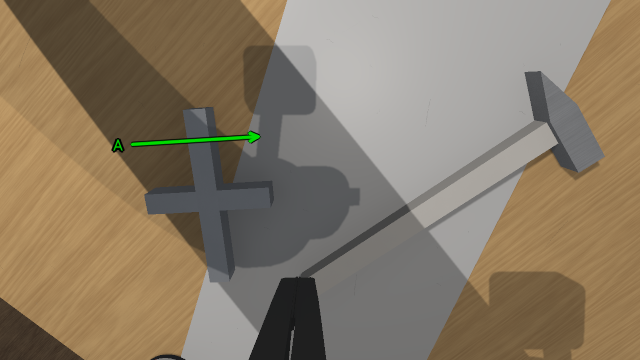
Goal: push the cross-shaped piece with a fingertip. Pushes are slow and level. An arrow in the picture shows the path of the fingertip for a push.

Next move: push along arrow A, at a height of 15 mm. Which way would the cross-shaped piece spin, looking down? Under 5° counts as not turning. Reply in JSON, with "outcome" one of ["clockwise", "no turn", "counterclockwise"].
{"outcome": "clockwise"}

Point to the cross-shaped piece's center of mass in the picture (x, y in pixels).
[211, 197]
